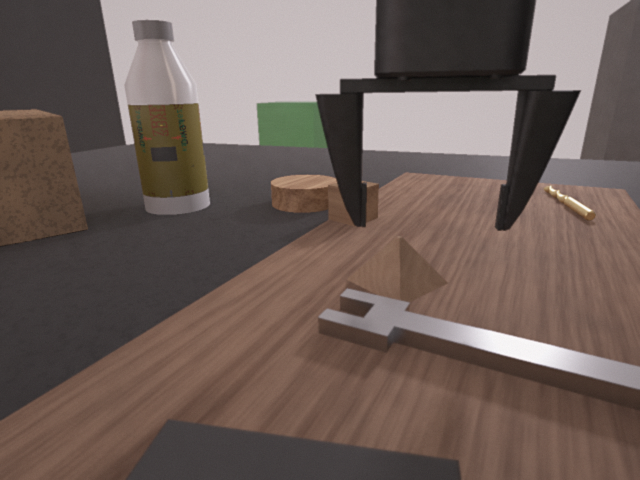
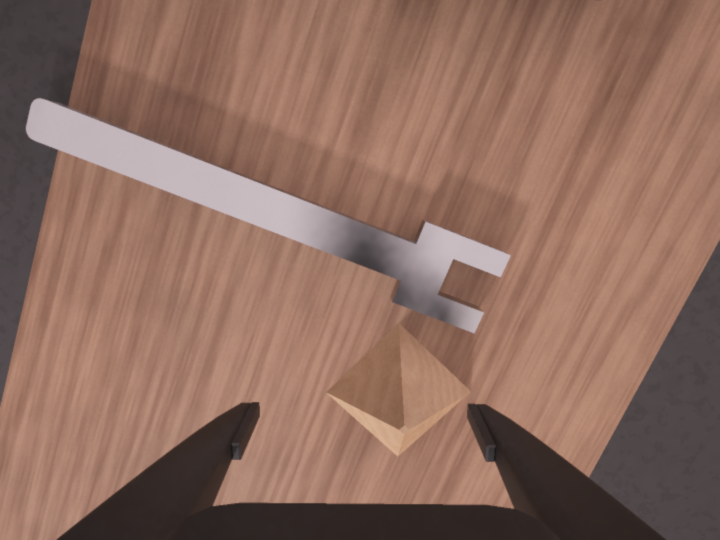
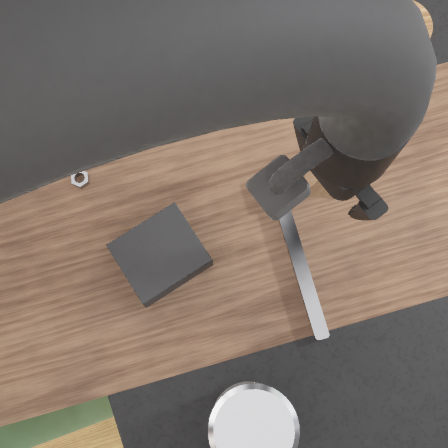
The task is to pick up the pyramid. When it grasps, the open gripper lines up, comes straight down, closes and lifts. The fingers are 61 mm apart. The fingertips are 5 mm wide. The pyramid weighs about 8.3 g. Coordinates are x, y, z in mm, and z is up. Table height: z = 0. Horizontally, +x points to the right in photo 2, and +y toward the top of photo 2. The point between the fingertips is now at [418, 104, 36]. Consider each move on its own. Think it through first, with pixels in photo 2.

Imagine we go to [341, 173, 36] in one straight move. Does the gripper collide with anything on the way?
Path of the gripper's tip: [363, 409] to [71, 168]
Height above the table: 36 mm to 36 mm
Nothing is in the way.
Answer: No.

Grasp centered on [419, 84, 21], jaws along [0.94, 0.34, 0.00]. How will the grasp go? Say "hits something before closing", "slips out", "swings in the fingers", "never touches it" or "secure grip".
Open fingertips: [281, 465] and [451, 412]
Their height above the table: 21 mm
Way in: clear.
The fingers overlap it by 5 mm from their tips.
They meet a corner or a slope.
That's too steep for friction to hold.
Answer: slips out
